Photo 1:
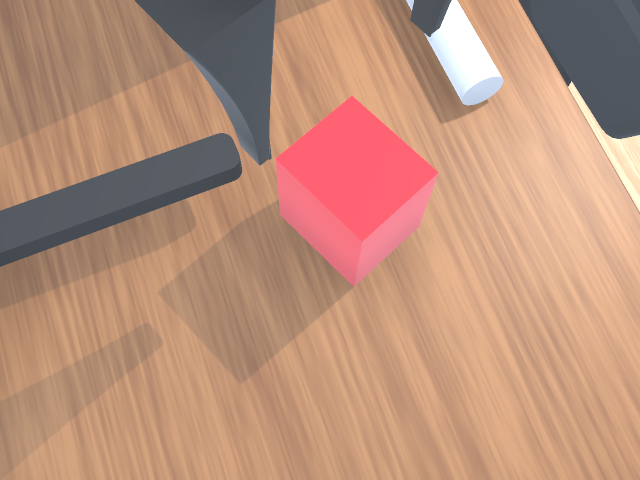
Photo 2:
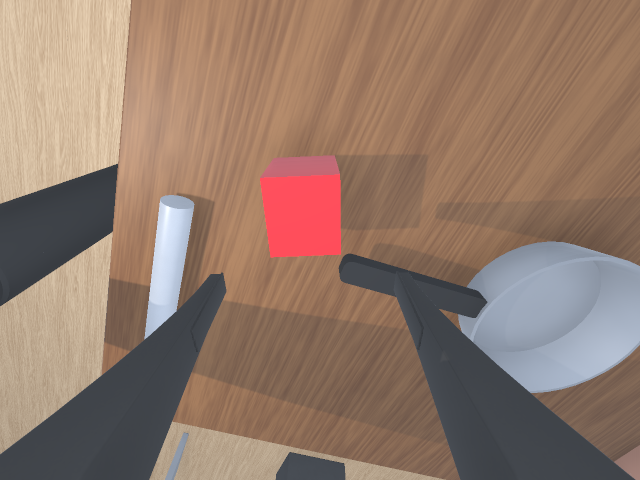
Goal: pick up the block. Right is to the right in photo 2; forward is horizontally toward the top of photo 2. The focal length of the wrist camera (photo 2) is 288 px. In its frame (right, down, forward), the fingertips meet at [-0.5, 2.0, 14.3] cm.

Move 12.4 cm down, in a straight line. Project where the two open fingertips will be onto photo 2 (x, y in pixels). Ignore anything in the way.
[265, 200] and [360, 199]

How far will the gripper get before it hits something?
All the way

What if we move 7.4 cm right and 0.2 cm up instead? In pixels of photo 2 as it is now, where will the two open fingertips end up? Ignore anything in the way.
[375, 284] and [547, 282]

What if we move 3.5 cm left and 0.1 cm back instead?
[154, 284] and [323, 282]
